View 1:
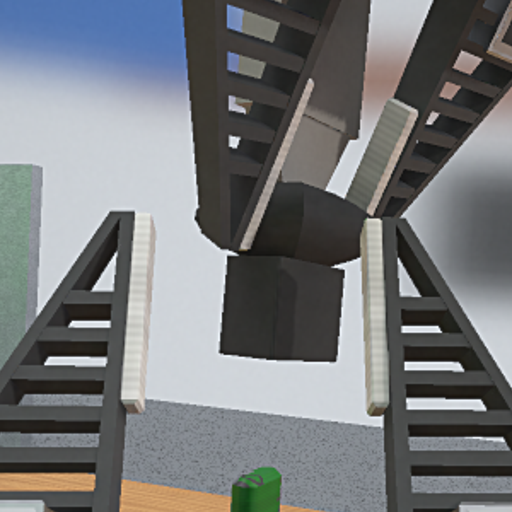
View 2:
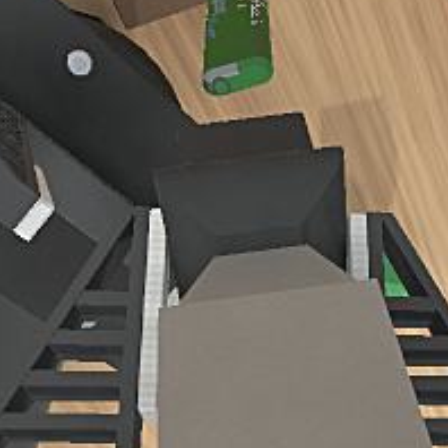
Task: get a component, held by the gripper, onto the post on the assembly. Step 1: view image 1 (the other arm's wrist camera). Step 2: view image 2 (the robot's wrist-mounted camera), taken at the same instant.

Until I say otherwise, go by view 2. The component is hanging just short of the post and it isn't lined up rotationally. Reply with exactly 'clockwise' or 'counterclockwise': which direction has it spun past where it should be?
clockwise
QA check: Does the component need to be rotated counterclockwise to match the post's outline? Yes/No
Yes
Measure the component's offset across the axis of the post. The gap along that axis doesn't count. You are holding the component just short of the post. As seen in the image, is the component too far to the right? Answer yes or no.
Yes
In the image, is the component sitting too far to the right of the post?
Yes
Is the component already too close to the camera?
No
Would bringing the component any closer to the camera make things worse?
No
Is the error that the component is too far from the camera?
Yes
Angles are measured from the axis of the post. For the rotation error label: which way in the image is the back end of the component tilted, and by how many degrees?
Right, 4°
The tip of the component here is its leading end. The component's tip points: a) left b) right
a
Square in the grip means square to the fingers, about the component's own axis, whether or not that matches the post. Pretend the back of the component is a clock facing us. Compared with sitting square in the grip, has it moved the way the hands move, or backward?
It has moved backward, 7°.
